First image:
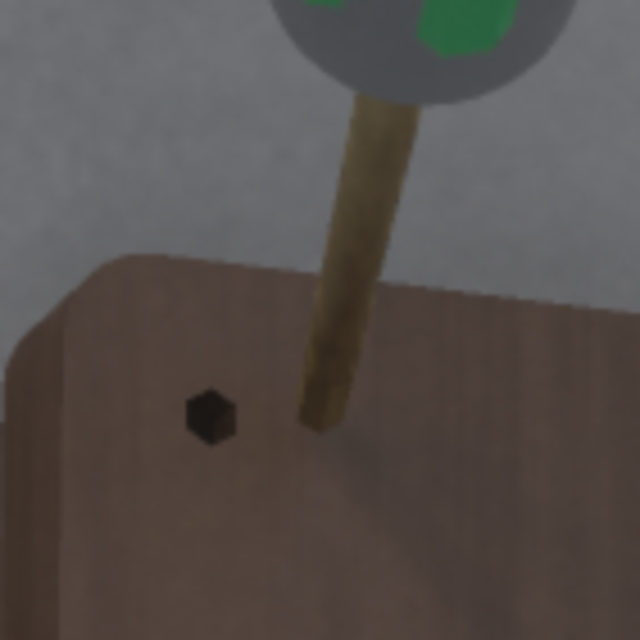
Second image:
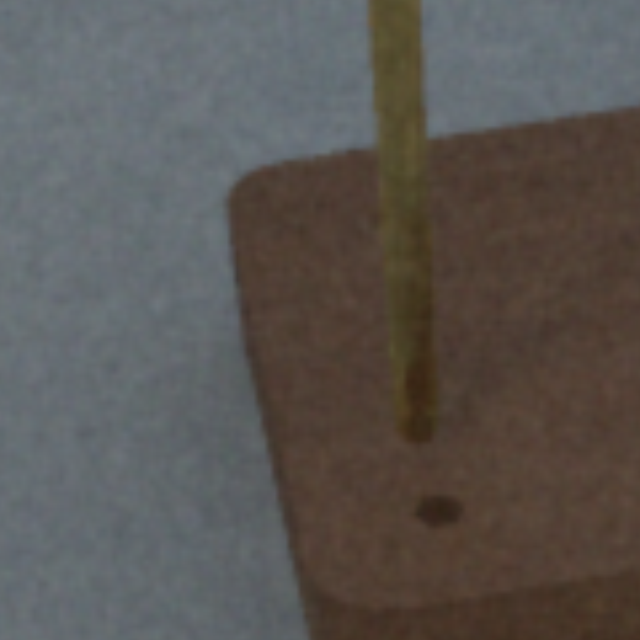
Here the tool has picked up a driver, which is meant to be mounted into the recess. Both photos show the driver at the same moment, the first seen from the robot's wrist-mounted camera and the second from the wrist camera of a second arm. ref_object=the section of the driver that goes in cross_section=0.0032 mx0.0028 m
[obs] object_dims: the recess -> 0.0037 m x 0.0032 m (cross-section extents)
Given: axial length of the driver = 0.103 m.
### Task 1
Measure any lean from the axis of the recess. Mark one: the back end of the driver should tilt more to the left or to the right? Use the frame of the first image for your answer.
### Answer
right
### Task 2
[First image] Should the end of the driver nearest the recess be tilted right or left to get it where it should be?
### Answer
left
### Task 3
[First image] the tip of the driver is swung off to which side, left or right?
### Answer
right
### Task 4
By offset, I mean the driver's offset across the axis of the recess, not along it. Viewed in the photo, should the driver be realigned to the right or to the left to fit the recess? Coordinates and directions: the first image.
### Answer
Left
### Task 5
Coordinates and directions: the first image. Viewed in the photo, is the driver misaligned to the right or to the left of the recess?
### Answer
Right
